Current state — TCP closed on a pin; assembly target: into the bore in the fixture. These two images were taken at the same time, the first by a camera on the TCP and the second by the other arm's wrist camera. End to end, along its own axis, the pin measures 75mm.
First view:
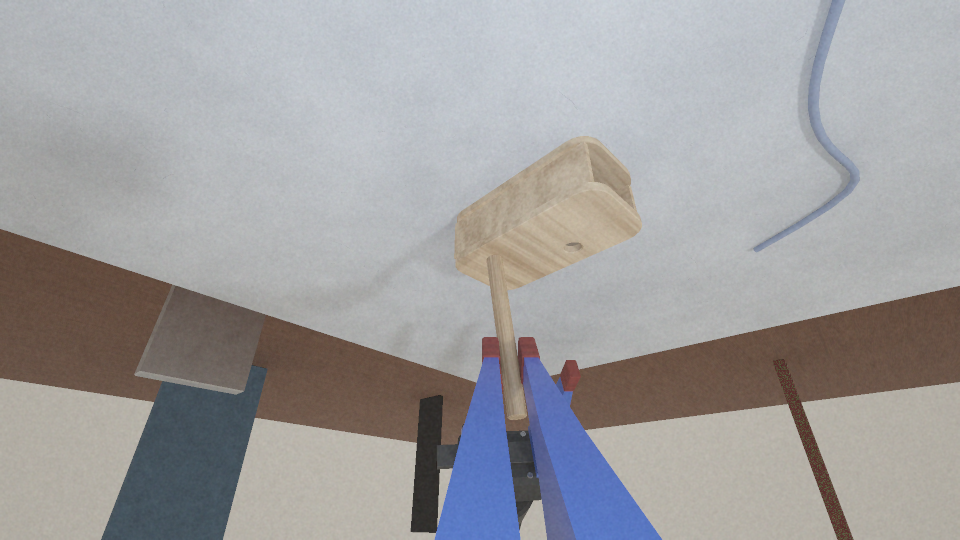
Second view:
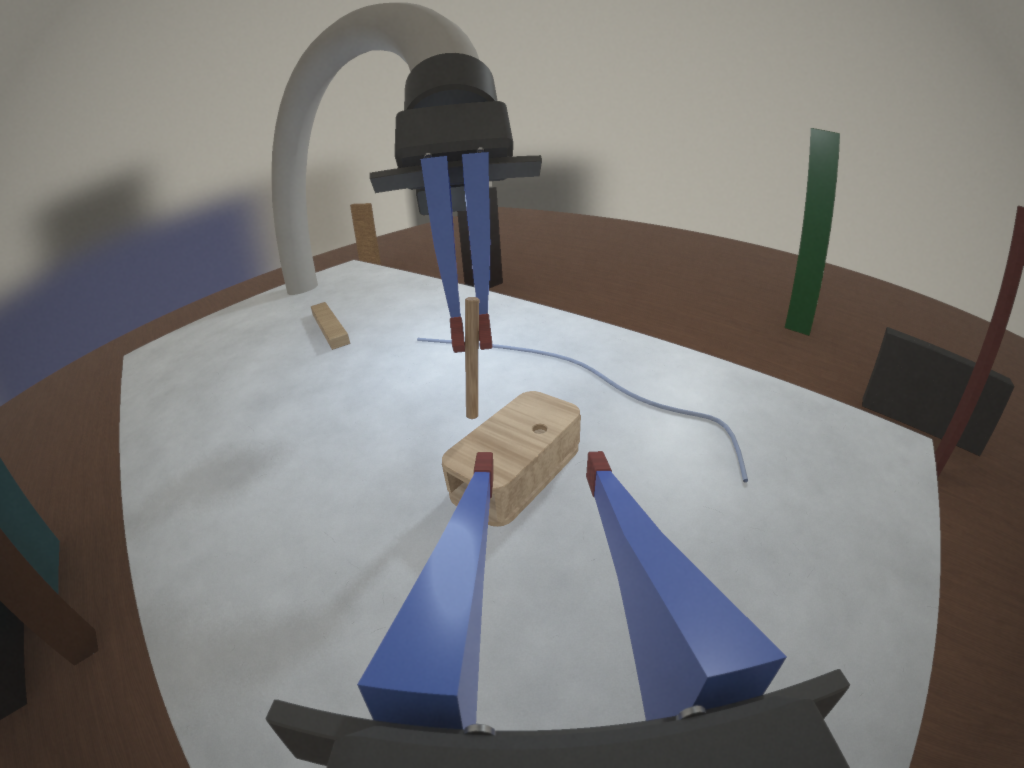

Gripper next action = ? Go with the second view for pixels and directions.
Tilt the pin's tail end 6° left and 2° closer to the camera, pivoting on its tip. Move the pin 41.0 mm right and 4.2 mm closer to the camera. Then push it straight in.
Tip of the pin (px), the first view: (494, 258)
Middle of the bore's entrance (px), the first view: (573, 248)
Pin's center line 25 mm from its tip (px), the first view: (500, 304)
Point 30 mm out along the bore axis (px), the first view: (580, 300)
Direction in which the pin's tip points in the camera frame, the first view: [-0.10, -0.84, 0.53]
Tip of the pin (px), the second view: (472, 416)
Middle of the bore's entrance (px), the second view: (539, 428)
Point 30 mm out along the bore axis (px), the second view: (538, 387)
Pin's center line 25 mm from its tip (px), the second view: (471, 380)
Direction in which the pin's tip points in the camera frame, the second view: [-0.04, 0.87, 0.49]
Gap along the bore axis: 10.5 mm
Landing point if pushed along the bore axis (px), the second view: (474, 429)
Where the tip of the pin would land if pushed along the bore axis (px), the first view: (493, 240)
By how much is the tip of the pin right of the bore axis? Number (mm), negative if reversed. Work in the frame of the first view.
-39.1
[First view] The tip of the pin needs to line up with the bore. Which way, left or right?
Right
